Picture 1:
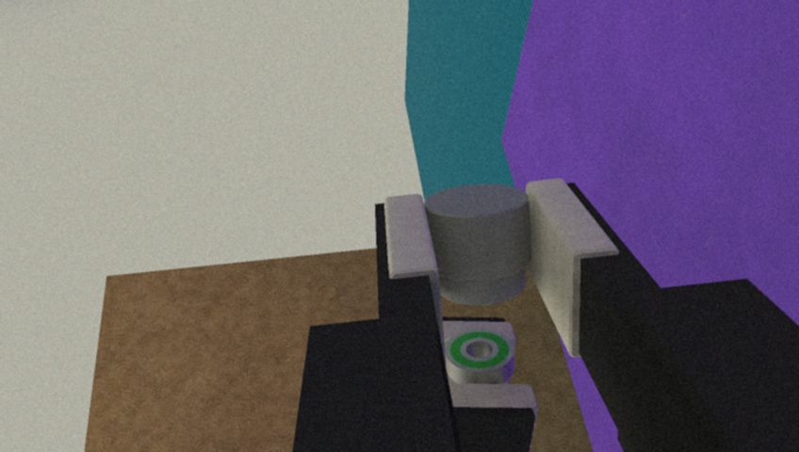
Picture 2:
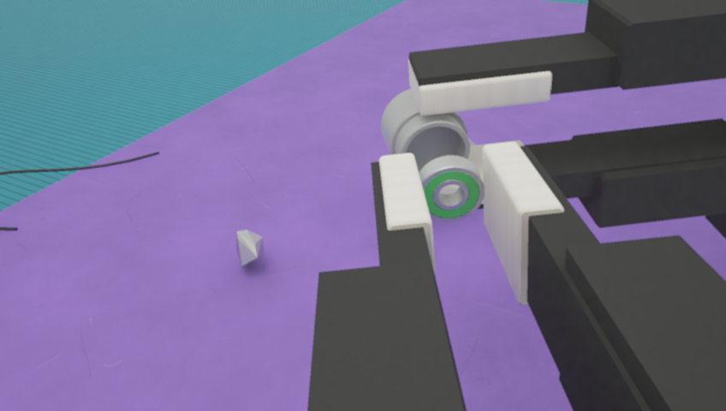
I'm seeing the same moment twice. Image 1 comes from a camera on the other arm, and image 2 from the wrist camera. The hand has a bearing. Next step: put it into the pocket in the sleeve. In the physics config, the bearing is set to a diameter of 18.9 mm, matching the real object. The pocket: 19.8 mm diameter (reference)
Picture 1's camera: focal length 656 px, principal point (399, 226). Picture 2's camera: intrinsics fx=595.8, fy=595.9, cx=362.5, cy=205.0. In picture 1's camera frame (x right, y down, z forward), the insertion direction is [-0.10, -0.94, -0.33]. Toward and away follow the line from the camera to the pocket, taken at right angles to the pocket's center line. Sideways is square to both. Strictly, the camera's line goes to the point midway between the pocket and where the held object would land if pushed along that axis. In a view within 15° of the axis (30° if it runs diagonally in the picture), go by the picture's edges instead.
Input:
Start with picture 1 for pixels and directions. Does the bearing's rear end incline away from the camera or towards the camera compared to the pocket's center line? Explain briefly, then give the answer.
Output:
Leading end at (479, 349)
10 mm back along its center line: (480, 377)
If it were straight, that would be at (481, 380)
The difference has a component of 2.6 px away from the camera
At about 1.99 px/mm, that's 2.6 / 1.99 = 1.3 mm
Its rear end leans asin(1.3 / 10) = 7° that way, so its leading end points towards the camera
Answer: away
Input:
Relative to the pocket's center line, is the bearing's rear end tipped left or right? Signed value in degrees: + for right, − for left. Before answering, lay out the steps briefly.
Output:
Leading end at (479, 349)
10 mm back along its center line: (480, 377)
If it were straight, that would be at (481, 380)
The difference has a component of 0.6 px left
At about 3.6 px/mm, that's 0.6 / 3.6 = 0.2 mm
Its rear end leans asin(0.2 / 10) = 1° that way, so its leading end points right
Answer: -1
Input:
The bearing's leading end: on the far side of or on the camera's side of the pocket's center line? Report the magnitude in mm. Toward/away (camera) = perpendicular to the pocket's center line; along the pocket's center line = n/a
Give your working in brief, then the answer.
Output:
Picture 1: leading end at (479, 349), pocket at (481, 285)
Picture 2: leading end at (447, 183), pocket at (435, 154)
Let g be the gap along the axis, d the offset away from picture 1's camera, and s the offset to the right in picture 1
s ≈ -1.6 mm
In picture 1 it looks 17.2 mm out along the axis: 0.91 g - 0.42 d = 17.2
In picture 2 it looks -0.9 mm across the axis (right is positive): -0.96 d - 0.28 s = -0.9
Solving: g = 19.5 mm, d = 1.4 mm
Answer: 1.4 mm to the far side
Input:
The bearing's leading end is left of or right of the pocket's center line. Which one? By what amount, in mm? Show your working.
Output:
Leading end at (479, 349), pocket at (481, 285)
Gap along the axis ≈ 19.7 mm
Pushed straight in, it lands at (474, 284)
Its miss has a component of 6.2 px left
Scale that way ≈ 3.83 px/mm
Offset = 6.2 / 3.83 = 1.6 mm
Answer: 1.6 mm left
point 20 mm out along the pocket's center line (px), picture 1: (485, 352)
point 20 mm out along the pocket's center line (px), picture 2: (453, 187)
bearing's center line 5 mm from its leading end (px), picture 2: (450, 193)
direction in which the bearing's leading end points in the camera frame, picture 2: [-0.04, -0.57, 0.82]
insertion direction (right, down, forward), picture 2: [-0.17, -0.55, 0.82]
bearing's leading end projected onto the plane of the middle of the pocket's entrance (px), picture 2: (430, 151)
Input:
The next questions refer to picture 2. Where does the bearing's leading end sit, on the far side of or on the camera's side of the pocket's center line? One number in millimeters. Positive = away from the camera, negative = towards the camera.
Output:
-1.9
